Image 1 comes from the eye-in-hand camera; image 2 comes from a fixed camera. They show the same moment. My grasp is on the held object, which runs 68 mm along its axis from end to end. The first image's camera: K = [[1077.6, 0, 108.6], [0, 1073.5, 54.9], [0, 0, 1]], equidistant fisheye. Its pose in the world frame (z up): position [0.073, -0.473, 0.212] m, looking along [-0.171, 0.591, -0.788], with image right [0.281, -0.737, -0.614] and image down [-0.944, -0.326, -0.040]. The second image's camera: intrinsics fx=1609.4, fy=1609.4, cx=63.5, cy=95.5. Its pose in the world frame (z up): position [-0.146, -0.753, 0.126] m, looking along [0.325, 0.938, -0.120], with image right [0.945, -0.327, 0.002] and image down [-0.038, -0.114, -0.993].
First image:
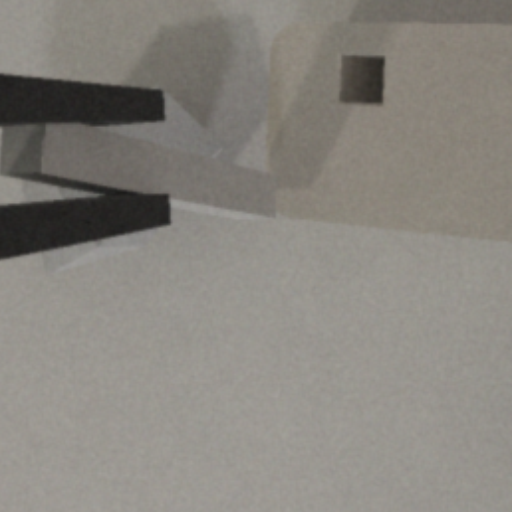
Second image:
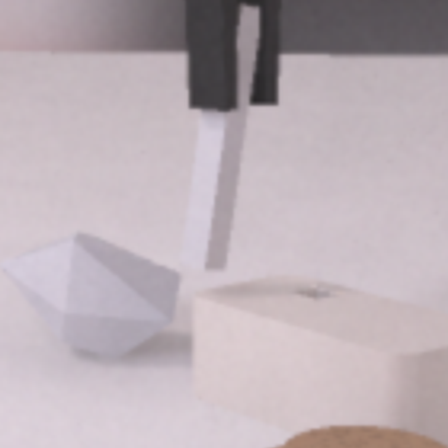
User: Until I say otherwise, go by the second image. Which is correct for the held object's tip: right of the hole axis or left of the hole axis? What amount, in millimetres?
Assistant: Left, 29 mm

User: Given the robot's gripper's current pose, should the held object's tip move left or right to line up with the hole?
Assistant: Right

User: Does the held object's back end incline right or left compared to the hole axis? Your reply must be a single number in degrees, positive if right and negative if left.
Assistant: 7

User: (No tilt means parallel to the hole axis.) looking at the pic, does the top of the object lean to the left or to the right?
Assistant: right

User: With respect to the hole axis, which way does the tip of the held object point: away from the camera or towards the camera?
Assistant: Towards

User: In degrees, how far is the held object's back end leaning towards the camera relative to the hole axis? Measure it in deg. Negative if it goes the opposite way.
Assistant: -7

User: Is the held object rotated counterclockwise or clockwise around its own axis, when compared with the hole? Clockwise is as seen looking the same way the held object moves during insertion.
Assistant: Counterclockwise
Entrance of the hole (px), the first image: (361, 79)
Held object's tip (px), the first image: (257, 197)
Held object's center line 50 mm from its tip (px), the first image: (98, 162)
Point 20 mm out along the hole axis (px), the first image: (312, 76)
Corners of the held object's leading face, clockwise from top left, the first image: (239, 176), (277, 175), (275, 218), (237, 219)
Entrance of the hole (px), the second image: (316, 292)
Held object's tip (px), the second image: (202, 267)
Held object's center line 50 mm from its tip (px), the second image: (230, 74)
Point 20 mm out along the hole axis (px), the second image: (318, 216)
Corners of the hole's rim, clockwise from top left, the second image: (291, 291), (316, 286), (341, 293), (316, 298)
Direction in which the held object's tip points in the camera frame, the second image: [-0.14, 0.99, 0.01]
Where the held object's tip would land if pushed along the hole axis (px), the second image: (202, 292)
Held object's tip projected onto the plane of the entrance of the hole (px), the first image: (273, 195)

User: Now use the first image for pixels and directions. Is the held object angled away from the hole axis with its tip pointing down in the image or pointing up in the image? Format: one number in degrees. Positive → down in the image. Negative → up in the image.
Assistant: 10

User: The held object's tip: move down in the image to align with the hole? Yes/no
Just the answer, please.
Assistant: No
